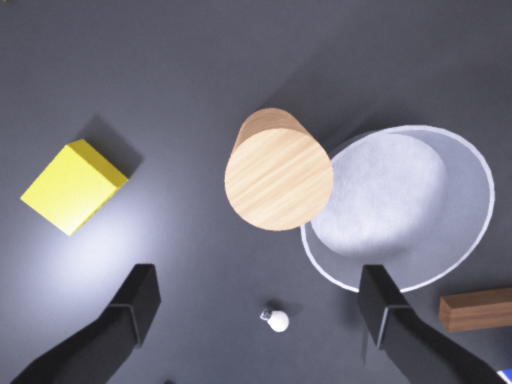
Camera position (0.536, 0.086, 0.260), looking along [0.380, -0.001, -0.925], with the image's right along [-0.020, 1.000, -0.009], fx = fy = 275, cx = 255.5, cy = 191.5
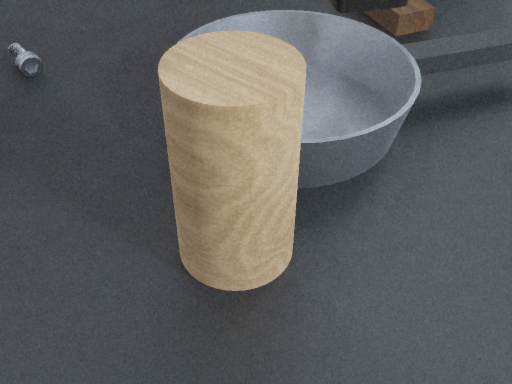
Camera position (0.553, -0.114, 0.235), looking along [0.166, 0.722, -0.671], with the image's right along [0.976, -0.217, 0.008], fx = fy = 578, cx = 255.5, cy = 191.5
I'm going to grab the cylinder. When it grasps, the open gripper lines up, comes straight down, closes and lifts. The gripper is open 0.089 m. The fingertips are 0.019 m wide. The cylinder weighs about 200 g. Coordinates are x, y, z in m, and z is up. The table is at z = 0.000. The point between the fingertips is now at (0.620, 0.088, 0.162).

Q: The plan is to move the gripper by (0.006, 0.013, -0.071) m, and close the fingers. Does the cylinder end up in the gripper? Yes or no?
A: No

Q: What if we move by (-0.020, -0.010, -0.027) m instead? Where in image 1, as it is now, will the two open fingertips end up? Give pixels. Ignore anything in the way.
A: (152, 214) and (327, 214)

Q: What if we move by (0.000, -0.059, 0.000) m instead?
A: (25, 280) and (225, 281)
